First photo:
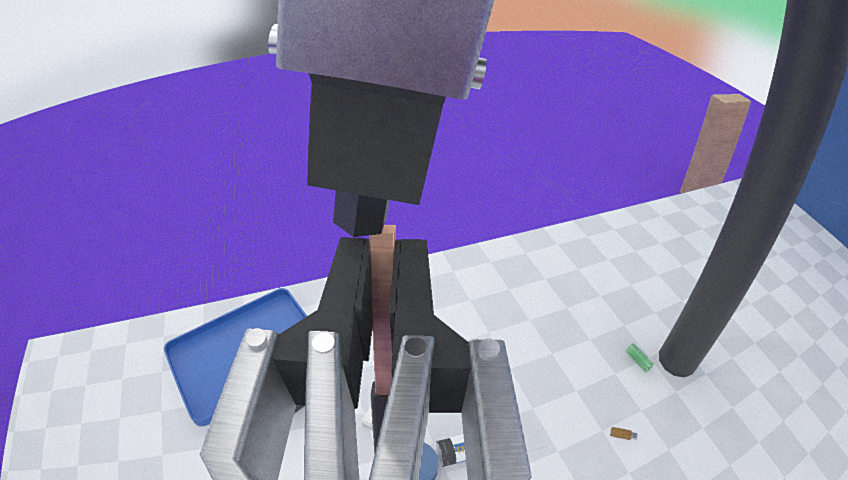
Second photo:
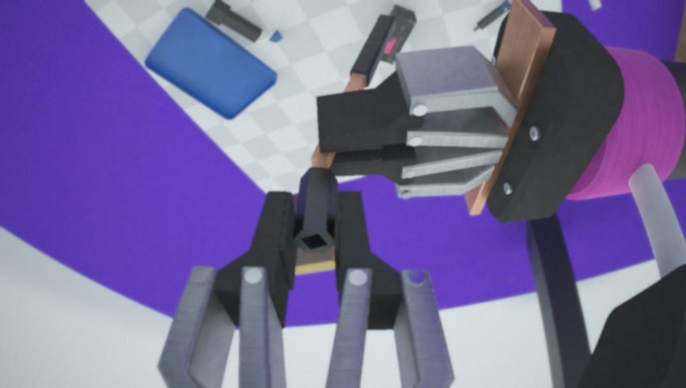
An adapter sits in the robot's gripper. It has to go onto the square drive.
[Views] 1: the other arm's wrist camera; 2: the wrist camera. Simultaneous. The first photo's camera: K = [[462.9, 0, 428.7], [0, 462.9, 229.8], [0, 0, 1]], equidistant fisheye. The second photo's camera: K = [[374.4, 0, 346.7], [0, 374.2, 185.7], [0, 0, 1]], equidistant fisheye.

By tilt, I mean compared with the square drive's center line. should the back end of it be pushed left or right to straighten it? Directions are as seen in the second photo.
left
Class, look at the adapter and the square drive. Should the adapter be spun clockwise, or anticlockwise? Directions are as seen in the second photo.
clockwise
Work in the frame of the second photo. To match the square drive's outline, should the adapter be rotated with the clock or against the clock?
with
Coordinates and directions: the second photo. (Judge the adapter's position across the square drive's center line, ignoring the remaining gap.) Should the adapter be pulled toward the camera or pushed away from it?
pulled
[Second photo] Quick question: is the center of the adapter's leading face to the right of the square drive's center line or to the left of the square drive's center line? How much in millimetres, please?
2.2 mm right
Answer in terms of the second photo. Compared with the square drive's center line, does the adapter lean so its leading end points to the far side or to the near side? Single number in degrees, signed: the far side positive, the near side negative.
16
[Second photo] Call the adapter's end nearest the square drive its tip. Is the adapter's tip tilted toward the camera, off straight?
No.
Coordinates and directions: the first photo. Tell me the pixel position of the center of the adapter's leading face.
(360, 220)
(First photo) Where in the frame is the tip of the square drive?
(382, 229)
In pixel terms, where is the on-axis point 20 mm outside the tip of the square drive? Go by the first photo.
(382, 152)
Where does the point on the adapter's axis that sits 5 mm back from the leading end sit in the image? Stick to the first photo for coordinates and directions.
(362, 204)
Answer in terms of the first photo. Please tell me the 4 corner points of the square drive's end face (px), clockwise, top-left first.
(372, 224), (396, 225), (394, 234), (369, 233)
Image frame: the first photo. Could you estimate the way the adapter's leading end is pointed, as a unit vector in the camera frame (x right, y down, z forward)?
[-0.19, 0.76, 0.62]
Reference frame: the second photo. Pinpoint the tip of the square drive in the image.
(319, 164)
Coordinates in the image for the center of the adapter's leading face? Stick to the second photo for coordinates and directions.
(319, 179)
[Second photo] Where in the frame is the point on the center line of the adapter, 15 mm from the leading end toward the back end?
(316, 208)
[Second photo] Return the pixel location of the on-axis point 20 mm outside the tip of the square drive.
(299, 208)
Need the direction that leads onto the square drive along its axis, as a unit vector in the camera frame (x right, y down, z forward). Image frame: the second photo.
[0.30, -0.78, 0.55]
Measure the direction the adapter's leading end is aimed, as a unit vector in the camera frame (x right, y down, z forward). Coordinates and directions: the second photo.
[0.00, -0.70, 0.71]
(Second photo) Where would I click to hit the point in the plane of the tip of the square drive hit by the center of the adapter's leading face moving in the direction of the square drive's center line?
(321, 174)
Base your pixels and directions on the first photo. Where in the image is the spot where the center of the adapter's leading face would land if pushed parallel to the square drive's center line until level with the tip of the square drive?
(360, 228)
